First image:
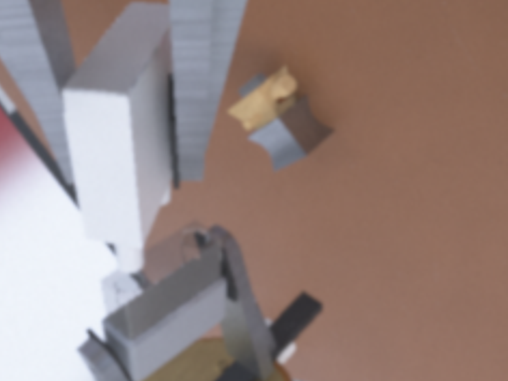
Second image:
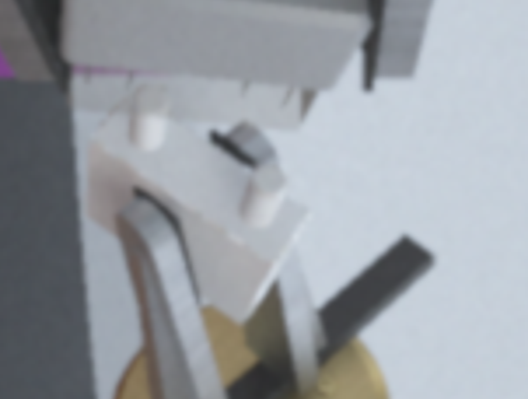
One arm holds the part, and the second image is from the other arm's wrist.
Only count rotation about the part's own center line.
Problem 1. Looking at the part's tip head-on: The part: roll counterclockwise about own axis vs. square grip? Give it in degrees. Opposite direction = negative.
14
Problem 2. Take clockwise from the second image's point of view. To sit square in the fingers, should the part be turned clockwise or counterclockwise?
clockwise
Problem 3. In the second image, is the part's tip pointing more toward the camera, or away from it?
toward
